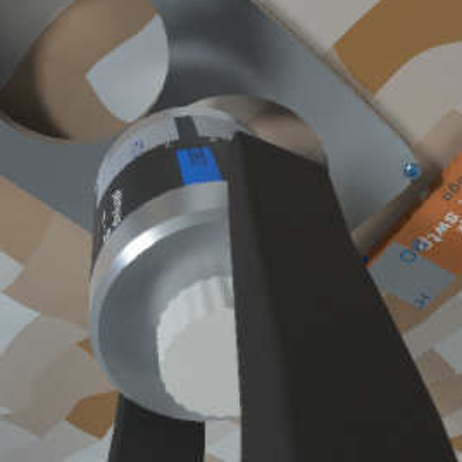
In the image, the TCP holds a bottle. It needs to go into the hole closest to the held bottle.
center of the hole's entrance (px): (234, 180)
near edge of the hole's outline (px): (237, 94)
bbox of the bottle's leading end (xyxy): [102, 110, 270, 266]
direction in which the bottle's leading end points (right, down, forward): [-0.14, -0.52, 0.84]
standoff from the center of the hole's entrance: 22.3 mm
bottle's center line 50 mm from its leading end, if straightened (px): (180, 298)
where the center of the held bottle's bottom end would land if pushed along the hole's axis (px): (190, 158)
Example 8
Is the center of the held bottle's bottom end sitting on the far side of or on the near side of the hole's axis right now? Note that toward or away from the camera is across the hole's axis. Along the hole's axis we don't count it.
near side
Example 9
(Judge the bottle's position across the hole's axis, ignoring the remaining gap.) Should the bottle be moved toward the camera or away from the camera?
away from the camera
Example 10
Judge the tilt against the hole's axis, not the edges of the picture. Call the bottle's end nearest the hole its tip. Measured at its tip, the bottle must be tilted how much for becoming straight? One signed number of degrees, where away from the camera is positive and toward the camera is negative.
-9.8°
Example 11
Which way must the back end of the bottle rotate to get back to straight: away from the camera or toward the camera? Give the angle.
Away from the camera, 9.8°
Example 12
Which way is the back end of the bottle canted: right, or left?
It's canted right.
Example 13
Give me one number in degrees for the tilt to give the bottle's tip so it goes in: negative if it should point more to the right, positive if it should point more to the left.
-8.2°
